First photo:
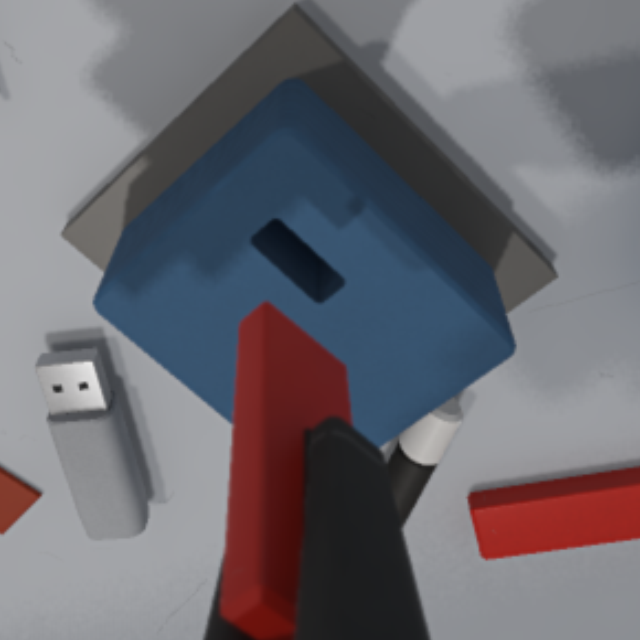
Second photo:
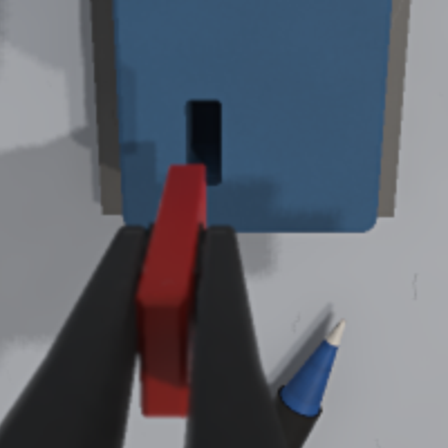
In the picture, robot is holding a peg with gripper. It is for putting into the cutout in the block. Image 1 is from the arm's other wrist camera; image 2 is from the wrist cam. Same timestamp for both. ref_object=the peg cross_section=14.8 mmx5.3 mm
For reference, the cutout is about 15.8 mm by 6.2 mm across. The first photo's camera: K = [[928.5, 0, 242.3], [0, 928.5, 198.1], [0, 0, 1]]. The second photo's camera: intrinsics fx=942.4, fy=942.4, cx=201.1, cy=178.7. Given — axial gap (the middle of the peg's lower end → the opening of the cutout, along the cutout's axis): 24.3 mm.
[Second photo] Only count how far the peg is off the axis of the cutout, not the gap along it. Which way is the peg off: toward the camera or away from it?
Away from the camera, 2 mm.
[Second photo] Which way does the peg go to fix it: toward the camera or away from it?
Toward the camera, 2 mm.
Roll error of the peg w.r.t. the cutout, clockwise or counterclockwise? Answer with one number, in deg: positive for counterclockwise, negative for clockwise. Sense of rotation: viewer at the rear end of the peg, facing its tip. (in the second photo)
1
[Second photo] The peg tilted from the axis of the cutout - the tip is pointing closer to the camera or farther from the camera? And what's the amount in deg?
farther, 3 deg
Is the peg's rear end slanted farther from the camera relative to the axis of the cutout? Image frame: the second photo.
no
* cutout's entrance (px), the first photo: (298, 261)
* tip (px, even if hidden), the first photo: (293, 342)
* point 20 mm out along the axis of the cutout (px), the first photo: (293, 336)
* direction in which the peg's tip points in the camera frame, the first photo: [0.03, -0.46, 0.89]
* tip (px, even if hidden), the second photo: (188, 209)
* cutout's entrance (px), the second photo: (203, 143)
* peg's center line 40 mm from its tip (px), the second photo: (165, 343)
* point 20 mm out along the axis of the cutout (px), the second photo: (199, 189)
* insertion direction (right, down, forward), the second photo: [0.03, -0.38, 0.92]
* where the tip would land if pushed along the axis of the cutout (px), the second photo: (194, 151)
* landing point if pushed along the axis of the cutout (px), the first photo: (299, 249)
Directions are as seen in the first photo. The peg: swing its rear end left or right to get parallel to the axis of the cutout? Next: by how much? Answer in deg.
left, 3 deg
